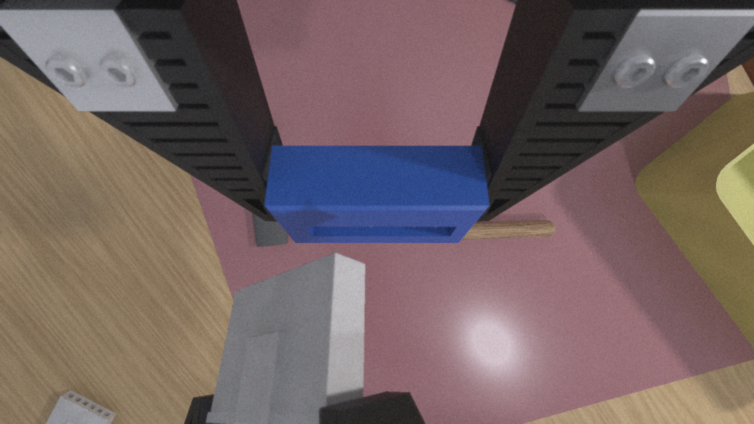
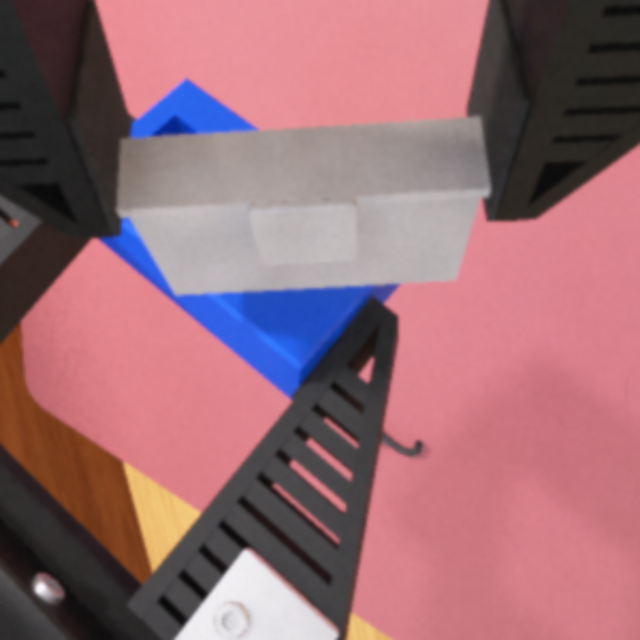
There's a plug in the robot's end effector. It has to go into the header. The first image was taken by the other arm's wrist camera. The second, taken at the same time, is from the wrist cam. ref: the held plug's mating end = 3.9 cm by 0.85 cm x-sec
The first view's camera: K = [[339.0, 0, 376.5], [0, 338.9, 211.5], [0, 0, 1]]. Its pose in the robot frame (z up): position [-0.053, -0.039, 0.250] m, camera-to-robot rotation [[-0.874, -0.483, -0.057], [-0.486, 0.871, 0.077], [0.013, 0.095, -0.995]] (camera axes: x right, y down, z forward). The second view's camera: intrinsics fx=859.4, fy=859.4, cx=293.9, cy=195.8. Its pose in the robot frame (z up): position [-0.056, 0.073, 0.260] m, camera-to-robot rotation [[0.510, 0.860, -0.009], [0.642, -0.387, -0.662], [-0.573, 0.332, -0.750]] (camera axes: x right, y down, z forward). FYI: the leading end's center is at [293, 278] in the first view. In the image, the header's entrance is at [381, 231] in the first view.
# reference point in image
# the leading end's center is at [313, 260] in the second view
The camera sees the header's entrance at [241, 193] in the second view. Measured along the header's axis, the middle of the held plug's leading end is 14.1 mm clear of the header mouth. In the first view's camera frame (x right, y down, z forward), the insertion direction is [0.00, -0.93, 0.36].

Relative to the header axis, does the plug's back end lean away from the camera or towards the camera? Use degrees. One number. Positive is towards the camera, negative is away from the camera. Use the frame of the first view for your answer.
8

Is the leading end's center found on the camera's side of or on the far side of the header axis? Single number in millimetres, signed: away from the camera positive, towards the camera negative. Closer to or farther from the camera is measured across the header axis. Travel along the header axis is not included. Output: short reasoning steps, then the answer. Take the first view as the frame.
The first view: leading end at [293, 278], header at [381, 231]
The second view: leading end at [313, 260], header at [241, 193]
Let g be the gap along the axis, d the offset away from the first view's camera, and s the offset to the right in the first view
s ≈ -21.9 mm
In the first view it looks 10.9 mm out along the axis: 0.95 g + 0.3 d + 0.04 s = 10.9
In the second view it looks 9.7 mm across the axis (right is positive): 0.77 d - 0.64 s = 9.7
Solving: g = 14.2 mm, d = -5.6 mm
Answer: -5.6

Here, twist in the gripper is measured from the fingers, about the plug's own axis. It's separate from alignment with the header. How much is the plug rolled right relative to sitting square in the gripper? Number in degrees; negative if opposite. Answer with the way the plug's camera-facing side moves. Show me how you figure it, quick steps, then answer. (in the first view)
Across its leading end, its midline runs from [278, 273] to [307, 282]
Square in the fingers, that would run from [278, 273] to [307, 282]
So it's rolled about 0°
Answer: 0

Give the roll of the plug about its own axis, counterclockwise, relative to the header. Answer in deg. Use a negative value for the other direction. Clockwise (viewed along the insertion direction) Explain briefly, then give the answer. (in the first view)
Across its leading end, its midline runs from [278, 273] to [307, 282]
Matched to the header, that would run from [289, 272] to [297, 283]
So it's rolled about 42° counterclockwise
Answer: 42
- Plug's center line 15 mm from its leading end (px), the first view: [285, 344]
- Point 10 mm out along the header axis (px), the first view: [381, 267]
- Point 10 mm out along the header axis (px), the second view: [239, 159]
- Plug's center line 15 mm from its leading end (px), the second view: [307, 217]
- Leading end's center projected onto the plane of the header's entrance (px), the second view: [309, 302]
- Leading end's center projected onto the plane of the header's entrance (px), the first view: [298, 222]

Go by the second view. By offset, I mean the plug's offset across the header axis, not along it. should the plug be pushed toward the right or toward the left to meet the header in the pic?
toward the left

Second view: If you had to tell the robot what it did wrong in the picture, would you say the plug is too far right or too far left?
I'd say it's too far right.
